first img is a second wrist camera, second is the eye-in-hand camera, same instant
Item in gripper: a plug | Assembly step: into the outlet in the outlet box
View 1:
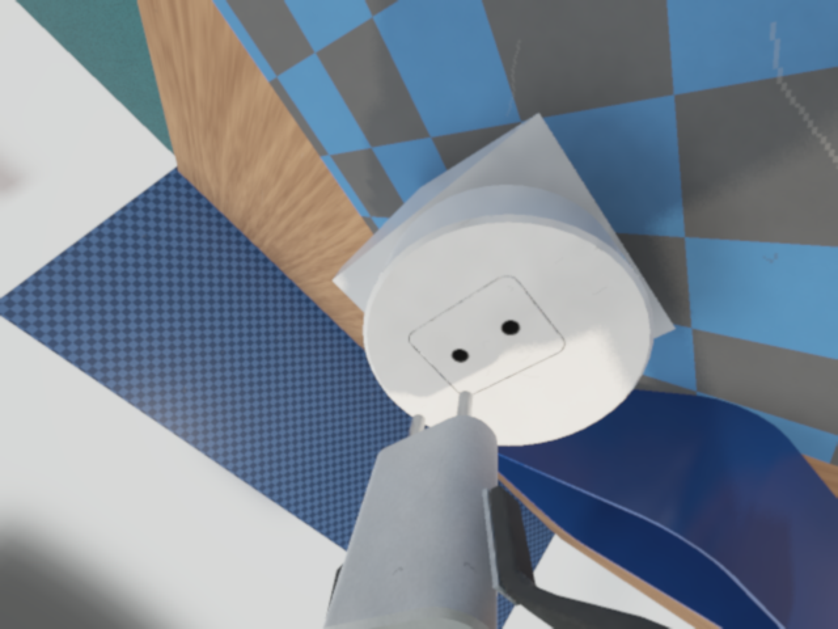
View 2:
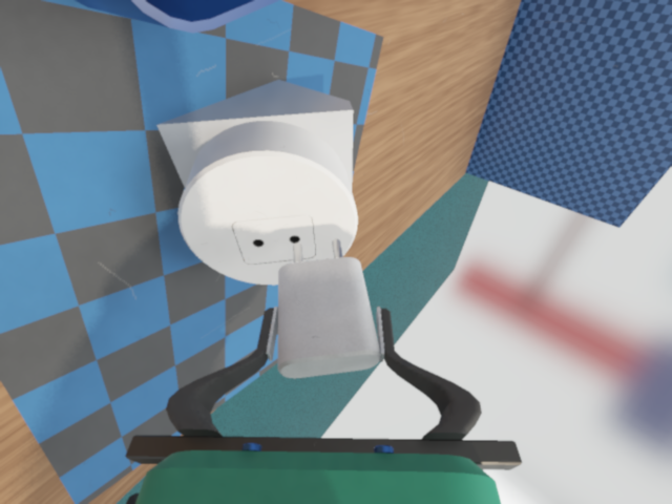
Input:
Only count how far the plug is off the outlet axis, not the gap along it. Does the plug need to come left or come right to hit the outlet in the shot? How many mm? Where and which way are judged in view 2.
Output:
Left, 20.2 mm

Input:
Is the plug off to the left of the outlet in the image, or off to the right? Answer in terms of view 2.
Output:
It's off to the right.

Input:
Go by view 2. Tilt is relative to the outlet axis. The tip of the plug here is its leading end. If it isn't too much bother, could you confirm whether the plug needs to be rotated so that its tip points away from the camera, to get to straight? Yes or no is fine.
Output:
Yes

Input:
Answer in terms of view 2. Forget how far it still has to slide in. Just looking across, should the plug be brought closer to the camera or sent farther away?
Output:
farther away
